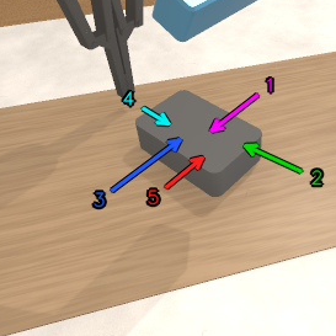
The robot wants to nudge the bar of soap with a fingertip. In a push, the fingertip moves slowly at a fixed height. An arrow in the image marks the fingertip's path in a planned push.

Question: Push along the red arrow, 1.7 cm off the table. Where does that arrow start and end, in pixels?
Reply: From (166, 186) to (202, 158)

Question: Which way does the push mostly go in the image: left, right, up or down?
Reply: right

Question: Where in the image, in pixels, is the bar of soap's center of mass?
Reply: (198, 139)

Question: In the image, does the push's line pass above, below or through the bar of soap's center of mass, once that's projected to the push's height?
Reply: Below it

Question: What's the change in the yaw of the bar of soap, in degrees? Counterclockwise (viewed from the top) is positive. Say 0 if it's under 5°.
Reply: 13
